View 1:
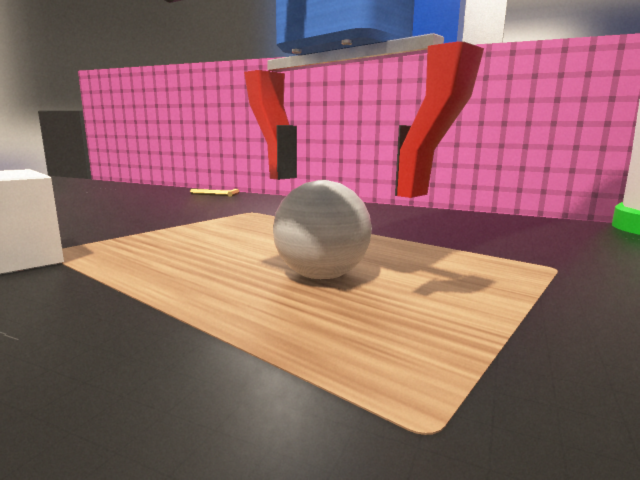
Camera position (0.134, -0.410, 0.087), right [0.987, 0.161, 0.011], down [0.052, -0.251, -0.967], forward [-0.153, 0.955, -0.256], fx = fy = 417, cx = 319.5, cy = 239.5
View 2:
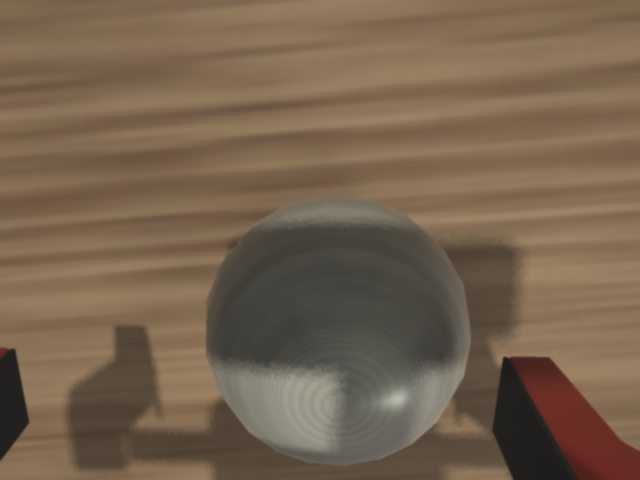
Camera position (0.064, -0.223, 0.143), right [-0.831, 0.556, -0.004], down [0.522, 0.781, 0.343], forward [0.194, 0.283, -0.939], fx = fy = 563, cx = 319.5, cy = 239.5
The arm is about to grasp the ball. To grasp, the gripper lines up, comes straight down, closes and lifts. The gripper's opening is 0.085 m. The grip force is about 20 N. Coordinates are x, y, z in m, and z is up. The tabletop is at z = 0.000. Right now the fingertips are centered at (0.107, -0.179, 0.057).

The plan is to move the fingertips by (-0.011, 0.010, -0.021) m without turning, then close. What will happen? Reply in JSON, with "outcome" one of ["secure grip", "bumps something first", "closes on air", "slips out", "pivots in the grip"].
{"outcome": "secure grip"}

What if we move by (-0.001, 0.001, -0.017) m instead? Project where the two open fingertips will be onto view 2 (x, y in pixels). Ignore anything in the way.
(72, 337) and (480, 344)

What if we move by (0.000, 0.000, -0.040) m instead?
(104, 290) and (449, 296)
